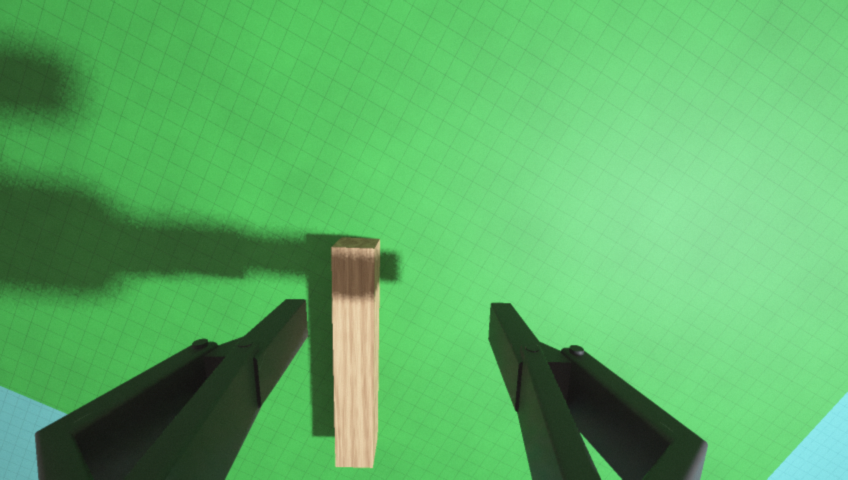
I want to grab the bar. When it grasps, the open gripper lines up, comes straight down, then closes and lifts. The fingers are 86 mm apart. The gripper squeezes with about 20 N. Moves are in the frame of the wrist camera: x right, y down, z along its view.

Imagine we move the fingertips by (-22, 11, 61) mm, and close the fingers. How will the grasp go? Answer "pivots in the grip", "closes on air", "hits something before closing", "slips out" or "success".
success

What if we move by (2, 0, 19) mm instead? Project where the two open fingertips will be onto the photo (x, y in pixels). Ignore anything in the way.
(323, 310) and (486, 313)

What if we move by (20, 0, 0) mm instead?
(349, 318) and (531, 321)

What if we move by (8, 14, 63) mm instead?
(351, 318) and (483, 320)

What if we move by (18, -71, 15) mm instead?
(352, 173) and (519, 177)

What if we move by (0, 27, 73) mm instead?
(343, 334) and (469, 336)

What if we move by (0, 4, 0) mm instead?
(307, 327) and (489, 330)

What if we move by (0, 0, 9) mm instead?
(313, 314) and (486, 317)

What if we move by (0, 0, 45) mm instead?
(332, 301) and (475, 304)
